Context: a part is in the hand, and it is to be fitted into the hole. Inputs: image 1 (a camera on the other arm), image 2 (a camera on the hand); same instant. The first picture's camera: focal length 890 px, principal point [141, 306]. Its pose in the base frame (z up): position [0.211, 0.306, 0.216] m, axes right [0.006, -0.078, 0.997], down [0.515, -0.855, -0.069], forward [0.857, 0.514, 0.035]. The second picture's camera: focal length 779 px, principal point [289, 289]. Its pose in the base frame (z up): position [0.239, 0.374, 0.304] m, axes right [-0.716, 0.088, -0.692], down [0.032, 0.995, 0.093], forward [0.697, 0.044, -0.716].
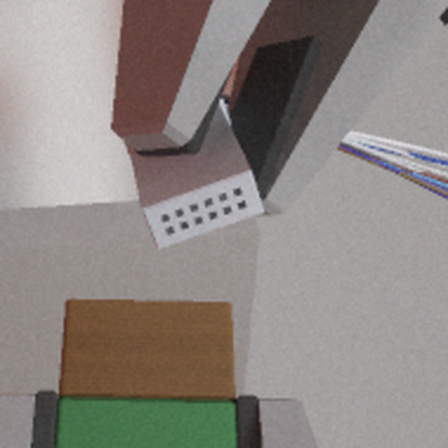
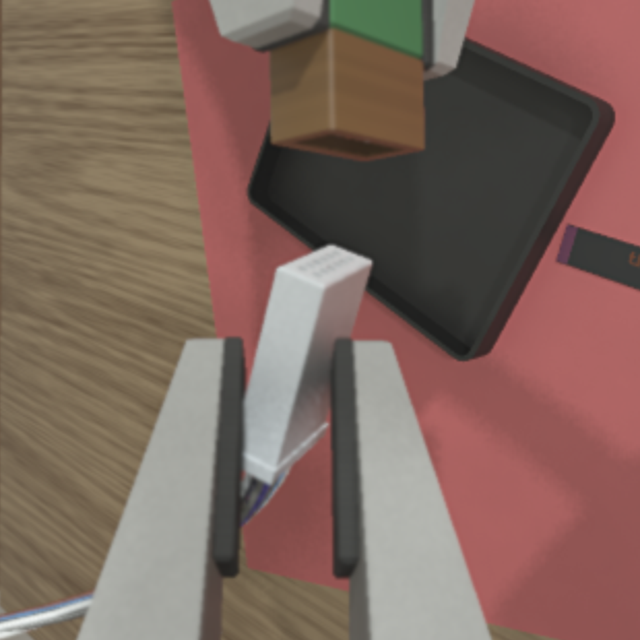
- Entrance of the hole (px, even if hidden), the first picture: [148, 324]
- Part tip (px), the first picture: [203, 211]
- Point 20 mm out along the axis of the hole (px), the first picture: [150, 195]
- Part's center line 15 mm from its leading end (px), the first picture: [188, 166]
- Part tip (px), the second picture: [327, 263]
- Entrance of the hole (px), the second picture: [350, 146]
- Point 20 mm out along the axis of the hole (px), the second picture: [353, 294]
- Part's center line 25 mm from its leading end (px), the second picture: [283, 428]
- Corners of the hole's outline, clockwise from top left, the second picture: [291, 142], [331, 133], [405, 149], [366, 157]
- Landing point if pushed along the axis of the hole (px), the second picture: [325, 136]
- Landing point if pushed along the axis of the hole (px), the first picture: [205, 318]

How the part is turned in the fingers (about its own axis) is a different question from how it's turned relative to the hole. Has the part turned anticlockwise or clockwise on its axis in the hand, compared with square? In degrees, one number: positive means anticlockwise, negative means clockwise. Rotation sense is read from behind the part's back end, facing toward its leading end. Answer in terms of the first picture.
28

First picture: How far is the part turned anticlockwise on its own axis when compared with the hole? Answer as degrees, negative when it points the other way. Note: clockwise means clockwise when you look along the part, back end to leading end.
-19

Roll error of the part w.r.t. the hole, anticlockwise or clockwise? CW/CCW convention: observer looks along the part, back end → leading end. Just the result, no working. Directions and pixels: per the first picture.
Clockwise

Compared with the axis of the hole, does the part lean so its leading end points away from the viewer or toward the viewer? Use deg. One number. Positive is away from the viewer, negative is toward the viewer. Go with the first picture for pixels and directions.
-27

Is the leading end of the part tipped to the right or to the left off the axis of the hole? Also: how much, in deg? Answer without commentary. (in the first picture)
Right, 7 degrees

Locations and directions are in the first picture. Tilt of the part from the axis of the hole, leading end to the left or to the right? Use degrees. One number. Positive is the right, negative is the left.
7

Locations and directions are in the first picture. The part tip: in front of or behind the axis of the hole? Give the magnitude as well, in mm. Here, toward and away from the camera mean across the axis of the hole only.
In front, 1 mm

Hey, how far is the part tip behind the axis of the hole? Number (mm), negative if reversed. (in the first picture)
-1
